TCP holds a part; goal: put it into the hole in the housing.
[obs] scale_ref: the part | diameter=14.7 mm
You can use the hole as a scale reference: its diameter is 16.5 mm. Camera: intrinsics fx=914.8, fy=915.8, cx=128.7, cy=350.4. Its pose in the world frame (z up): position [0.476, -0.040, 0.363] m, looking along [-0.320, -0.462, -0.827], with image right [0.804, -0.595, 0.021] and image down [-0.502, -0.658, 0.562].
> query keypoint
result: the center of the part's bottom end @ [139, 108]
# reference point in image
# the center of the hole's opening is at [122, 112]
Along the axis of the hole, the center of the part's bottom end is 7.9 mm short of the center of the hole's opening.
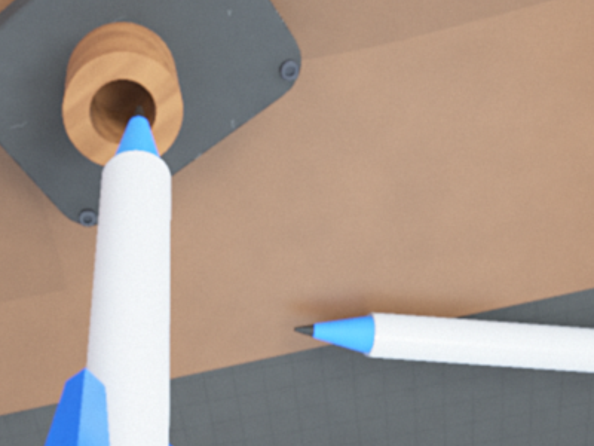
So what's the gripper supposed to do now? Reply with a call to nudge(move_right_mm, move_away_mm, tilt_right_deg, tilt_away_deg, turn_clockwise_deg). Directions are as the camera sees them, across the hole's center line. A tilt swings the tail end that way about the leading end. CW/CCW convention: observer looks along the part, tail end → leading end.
nudge(-4.0, 3.5, 4, -15, 0)

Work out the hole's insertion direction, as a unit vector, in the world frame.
[0.00, 0.00, -1.00]

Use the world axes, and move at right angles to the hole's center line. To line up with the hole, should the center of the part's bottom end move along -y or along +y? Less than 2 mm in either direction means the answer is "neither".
neither
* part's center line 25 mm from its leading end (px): [136, 176]
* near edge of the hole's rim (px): [120, 78]
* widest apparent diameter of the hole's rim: 68 px
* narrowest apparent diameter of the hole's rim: 65 px
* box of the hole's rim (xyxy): [89, 78, 156, 144]
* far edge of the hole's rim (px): [125, 144]
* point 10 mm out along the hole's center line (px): [123, 127]
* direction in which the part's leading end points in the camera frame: [0.03, -0.76, 0.64]
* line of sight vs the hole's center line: 20 deg
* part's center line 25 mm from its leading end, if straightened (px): [142, 148]
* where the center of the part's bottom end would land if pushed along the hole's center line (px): [138, 97]
